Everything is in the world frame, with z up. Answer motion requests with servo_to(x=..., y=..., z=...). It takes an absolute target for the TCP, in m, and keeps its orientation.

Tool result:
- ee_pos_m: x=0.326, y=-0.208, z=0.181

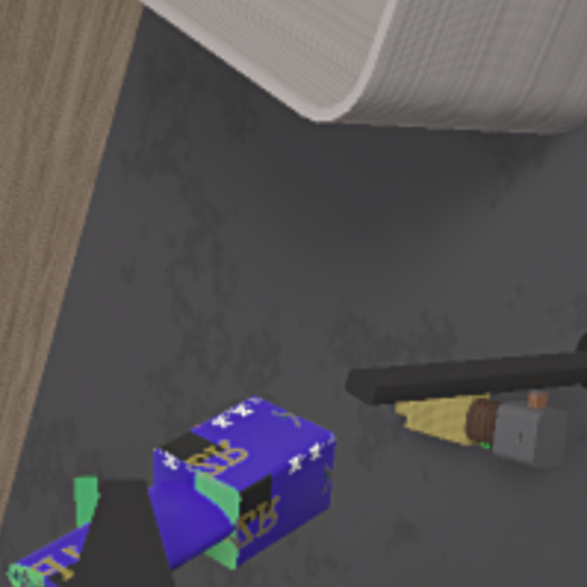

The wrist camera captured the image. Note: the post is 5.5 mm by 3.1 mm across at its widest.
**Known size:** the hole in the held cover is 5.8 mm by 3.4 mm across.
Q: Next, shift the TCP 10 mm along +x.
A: servo_to(x=0.336, y=-0.208, z=0.181)

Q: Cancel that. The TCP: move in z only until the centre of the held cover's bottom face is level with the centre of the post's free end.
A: servo_to(x=0.326, y=-0.208, z=0.171)
